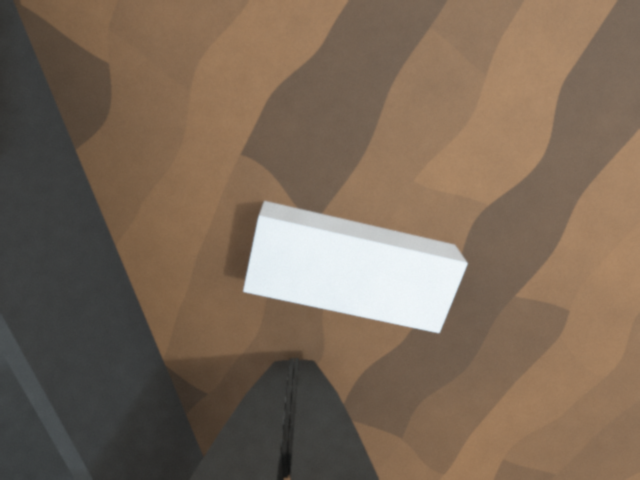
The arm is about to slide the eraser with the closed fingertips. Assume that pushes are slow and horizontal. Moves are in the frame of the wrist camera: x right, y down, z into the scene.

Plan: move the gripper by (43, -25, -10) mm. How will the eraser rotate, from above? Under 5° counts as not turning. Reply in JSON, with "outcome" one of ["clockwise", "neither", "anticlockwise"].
{"outcome": "anticlockwise"}

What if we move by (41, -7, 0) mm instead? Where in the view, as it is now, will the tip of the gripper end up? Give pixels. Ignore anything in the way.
(422, 346)
